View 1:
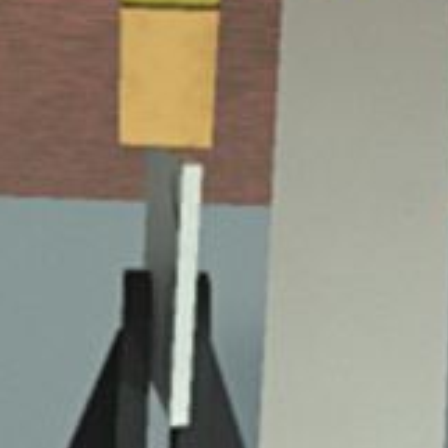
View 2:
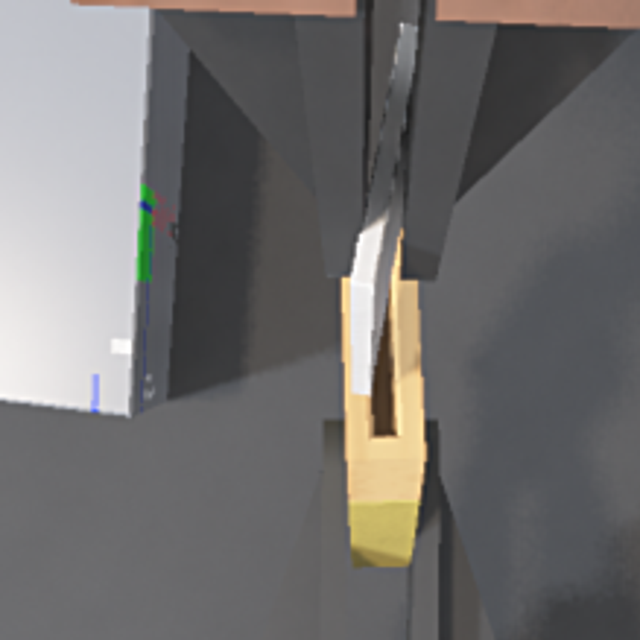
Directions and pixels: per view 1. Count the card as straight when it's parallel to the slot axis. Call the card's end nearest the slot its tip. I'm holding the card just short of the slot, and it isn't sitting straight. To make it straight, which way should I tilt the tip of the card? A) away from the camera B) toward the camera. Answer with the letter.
B
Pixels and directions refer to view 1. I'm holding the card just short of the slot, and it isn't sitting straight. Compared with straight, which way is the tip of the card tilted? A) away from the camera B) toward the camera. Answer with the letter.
A
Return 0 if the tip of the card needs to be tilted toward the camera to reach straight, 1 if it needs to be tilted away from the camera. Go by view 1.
0
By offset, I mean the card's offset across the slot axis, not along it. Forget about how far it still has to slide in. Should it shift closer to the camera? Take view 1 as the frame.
Yes
